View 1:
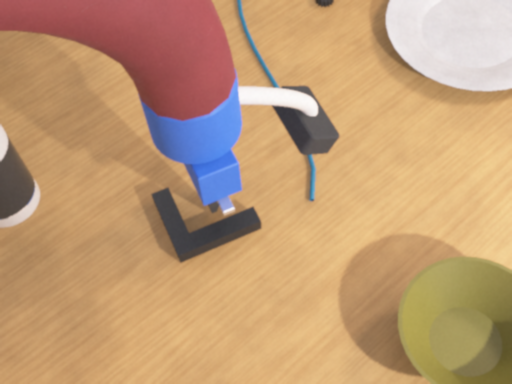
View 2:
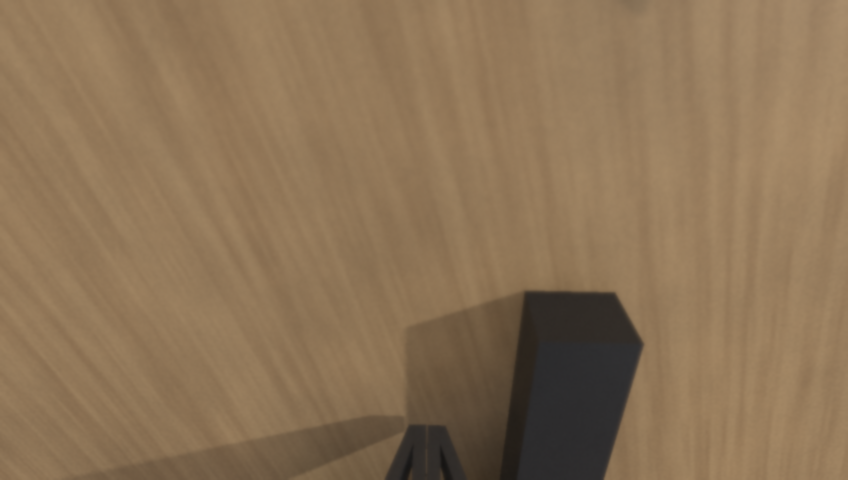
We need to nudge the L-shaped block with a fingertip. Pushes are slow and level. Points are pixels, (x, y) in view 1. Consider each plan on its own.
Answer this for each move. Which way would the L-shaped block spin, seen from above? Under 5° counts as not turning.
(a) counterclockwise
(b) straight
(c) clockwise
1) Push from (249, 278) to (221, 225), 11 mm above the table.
a
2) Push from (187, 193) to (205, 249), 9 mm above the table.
b
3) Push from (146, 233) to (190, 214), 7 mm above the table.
c
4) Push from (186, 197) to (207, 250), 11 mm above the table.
b
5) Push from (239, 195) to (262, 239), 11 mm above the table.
c
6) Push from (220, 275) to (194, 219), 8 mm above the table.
b
